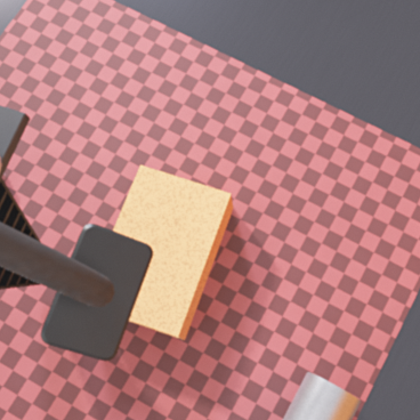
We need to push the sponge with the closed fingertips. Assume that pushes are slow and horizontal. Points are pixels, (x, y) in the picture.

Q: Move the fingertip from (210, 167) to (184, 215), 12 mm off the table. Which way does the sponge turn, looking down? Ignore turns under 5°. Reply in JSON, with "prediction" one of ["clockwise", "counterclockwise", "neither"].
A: {"prediction": "neither"}
